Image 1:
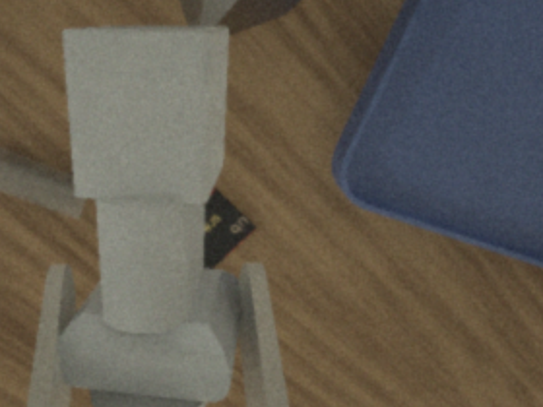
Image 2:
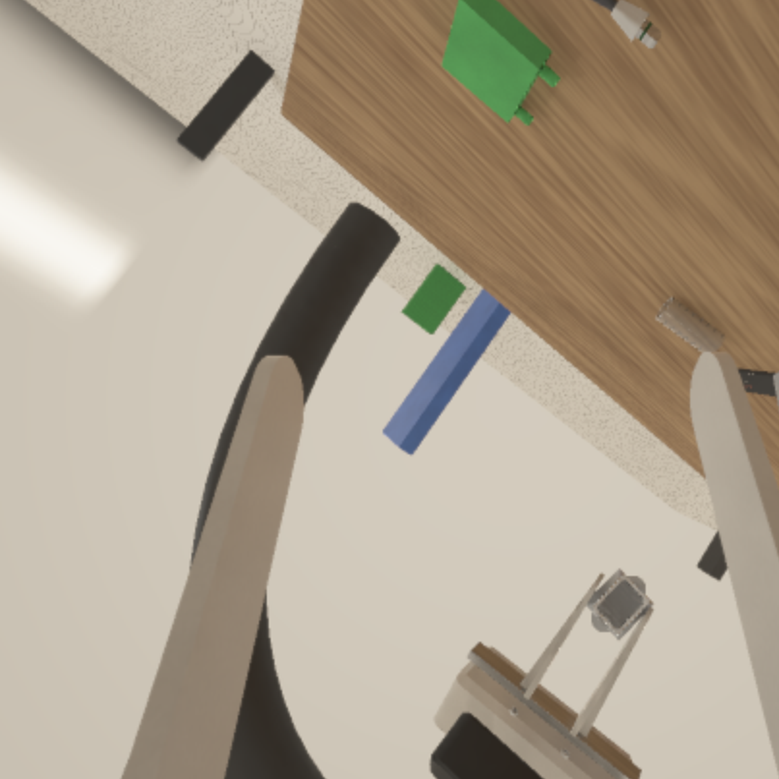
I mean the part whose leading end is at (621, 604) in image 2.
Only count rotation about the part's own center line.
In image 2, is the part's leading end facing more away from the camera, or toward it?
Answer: toward

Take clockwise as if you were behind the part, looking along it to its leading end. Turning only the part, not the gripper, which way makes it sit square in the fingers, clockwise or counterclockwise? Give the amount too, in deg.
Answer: clockwise, 12°

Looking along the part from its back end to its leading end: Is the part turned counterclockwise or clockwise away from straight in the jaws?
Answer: counterclockwise
